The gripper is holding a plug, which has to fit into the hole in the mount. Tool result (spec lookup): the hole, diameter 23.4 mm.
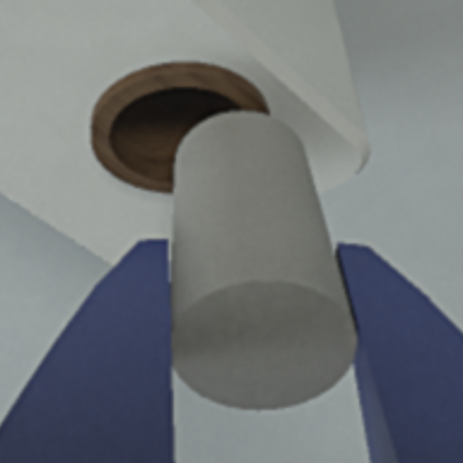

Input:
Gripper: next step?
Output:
Swing the plug's back end 11 deg away from the camera, pivoting on its tip. Move the plug 9.1 mm left and 2.8 mm toward the camera. Then guide it straight in.
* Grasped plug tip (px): (240, 164)
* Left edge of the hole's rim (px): (109, 143)
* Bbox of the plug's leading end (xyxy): [175, 111, 306, 213]
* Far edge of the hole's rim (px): (186, 182)
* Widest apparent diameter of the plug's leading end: 131 px
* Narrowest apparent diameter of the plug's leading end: 102 px
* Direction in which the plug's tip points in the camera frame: [0.03, -0.50, 0.86]
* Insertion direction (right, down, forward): [-0.01, -0.66, 0.75]
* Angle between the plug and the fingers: 0 deg
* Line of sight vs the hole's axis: 49 deg
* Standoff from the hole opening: 4.4 mm
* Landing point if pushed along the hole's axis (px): (238, 143)
